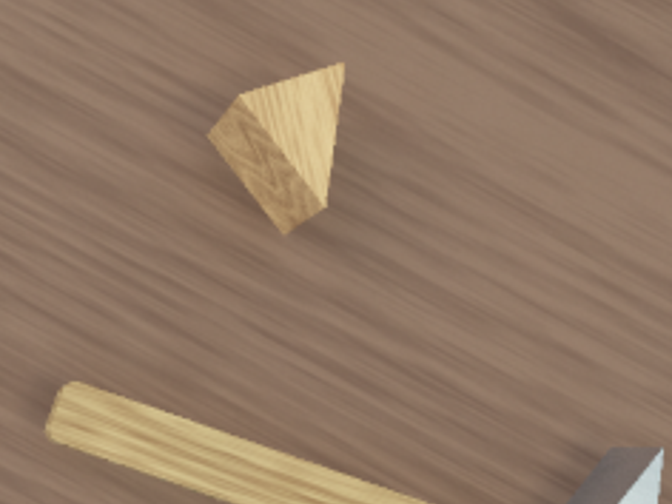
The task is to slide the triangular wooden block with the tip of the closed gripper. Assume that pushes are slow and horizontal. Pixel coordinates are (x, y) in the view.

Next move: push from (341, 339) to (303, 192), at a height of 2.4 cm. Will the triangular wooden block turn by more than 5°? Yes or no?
No

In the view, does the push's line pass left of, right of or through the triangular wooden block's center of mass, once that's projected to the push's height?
Through it

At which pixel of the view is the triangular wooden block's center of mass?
(282, 141)

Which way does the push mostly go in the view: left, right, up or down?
up
